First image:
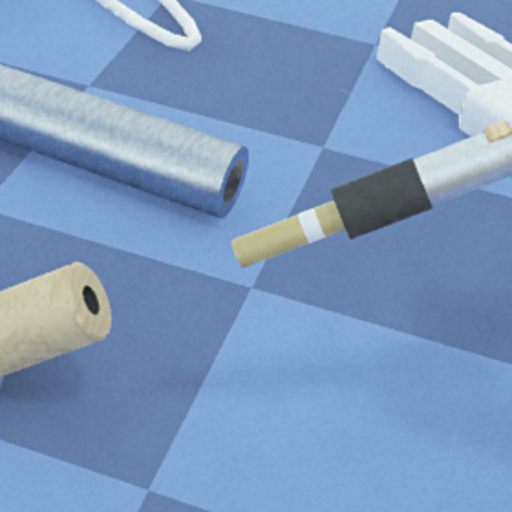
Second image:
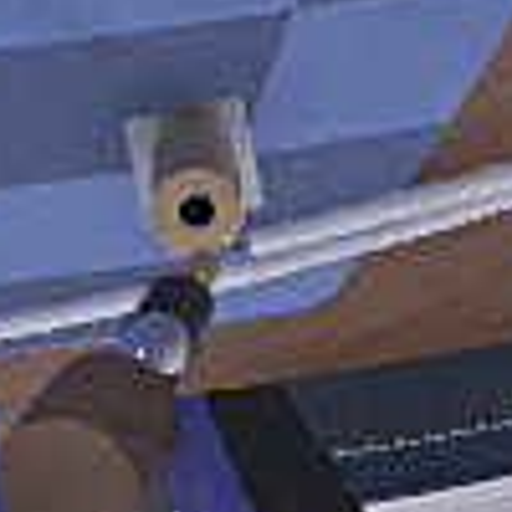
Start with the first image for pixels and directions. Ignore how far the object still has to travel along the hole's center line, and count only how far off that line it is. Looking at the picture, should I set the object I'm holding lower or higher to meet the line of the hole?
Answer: higher

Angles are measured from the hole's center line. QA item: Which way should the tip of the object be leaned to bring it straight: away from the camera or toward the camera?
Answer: The tip should be leaned 11.5° away from the camera.
